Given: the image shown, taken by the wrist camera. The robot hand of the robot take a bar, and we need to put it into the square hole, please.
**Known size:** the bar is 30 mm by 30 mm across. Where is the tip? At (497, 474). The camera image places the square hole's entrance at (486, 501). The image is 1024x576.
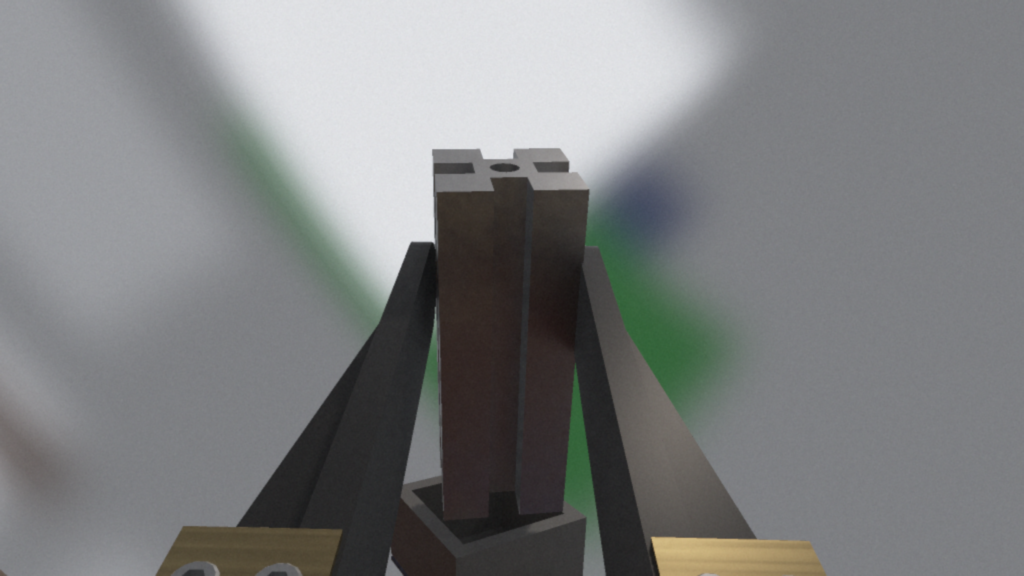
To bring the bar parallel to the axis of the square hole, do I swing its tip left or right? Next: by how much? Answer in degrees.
1° left
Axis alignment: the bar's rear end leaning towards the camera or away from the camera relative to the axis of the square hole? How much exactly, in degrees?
16° towards
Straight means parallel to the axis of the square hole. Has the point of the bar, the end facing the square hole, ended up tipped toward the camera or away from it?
Away from it
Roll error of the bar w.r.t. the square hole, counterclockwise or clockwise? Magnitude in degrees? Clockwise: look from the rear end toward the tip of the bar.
24° clockwise
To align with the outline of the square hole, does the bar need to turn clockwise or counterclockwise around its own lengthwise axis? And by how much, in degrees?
24° counterclockwise
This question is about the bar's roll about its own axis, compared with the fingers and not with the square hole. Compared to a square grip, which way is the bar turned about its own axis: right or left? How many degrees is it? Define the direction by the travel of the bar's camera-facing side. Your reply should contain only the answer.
8° right
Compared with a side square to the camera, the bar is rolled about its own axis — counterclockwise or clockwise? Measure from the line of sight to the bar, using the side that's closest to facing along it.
counterclockwise
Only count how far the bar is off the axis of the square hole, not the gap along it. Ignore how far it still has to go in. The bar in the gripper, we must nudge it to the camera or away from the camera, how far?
Away from the camera, 5.3 mm.
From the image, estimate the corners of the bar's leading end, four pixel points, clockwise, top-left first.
(439, 441), (542, 435), (562, 511), (443, 520)
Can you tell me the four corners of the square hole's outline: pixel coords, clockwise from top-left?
(411, 490), (504, 467), (564, 513), (463, 544)
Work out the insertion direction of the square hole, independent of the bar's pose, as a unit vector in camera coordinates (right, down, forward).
[-0.04, 0.98, 0.19]
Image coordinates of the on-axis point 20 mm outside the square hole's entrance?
(488, 434)
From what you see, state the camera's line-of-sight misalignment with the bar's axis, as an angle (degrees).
48
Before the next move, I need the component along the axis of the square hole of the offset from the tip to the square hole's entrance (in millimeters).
11.0
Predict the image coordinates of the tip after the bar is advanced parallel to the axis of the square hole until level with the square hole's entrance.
(495, 511)
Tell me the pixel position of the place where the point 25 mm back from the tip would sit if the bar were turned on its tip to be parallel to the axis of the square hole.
(500, 385)
